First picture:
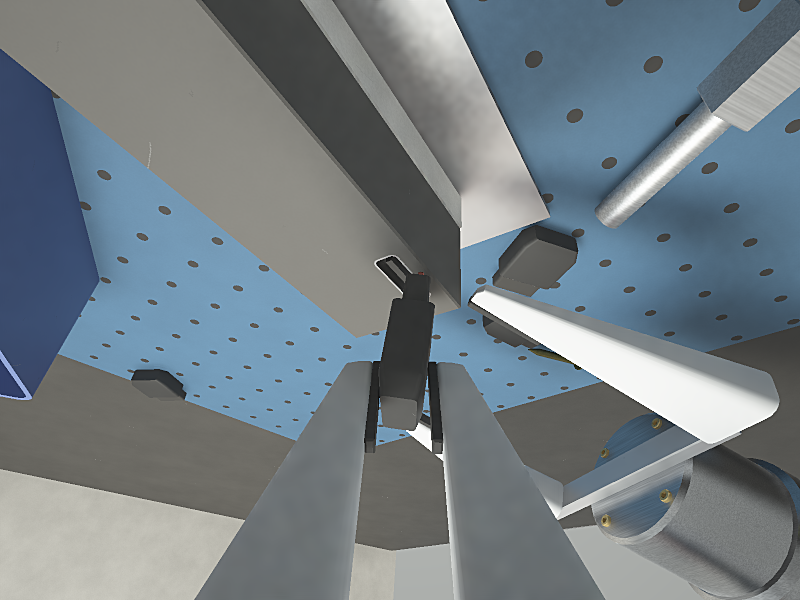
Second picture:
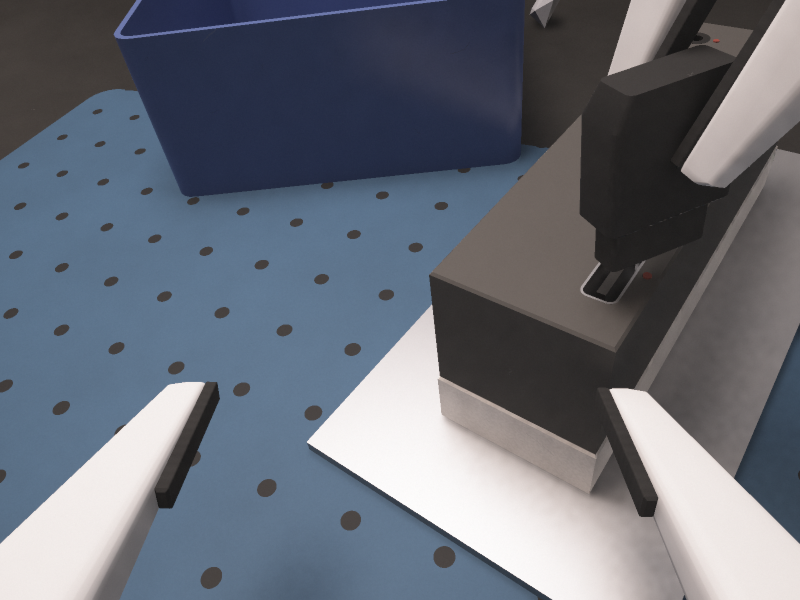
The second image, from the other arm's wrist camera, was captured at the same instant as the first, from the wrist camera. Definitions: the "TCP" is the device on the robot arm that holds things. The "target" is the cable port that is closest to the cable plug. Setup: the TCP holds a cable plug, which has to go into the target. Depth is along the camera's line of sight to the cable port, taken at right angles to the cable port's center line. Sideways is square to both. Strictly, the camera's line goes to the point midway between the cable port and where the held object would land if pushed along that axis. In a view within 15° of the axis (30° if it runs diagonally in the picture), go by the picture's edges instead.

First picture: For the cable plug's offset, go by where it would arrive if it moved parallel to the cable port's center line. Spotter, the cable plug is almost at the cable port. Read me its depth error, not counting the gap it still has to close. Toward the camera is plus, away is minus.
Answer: +2.8 mm
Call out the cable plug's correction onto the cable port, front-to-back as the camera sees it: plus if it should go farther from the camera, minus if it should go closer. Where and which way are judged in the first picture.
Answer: +2.8 mm
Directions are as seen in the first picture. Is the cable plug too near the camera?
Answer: Yes
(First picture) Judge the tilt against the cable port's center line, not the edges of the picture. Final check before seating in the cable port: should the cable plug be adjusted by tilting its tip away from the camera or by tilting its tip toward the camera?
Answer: It should be adjusted by tilting its tip 2° away from the camera.
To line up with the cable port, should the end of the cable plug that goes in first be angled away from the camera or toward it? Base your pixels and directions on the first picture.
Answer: away
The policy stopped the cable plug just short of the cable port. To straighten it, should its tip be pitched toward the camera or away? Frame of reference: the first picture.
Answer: Its tip should be pitched away from the camera.
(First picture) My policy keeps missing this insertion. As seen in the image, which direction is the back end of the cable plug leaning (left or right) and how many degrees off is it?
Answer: Left, 5 degrees
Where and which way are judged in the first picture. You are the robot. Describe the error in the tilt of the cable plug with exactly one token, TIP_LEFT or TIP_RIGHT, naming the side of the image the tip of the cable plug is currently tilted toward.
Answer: TIP_RIGHT
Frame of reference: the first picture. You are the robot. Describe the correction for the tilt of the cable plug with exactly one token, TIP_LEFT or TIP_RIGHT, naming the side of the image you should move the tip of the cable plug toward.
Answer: TIP_LEFT
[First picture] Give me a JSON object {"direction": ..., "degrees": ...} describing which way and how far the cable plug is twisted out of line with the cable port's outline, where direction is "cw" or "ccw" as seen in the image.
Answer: {"direction": "cw", "degrees": 32}
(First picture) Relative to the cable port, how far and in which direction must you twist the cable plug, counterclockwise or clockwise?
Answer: Twist it 32° counterclockwise.
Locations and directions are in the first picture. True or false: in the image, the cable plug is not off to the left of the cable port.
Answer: True
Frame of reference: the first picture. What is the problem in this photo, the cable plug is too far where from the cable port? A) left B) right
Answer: B
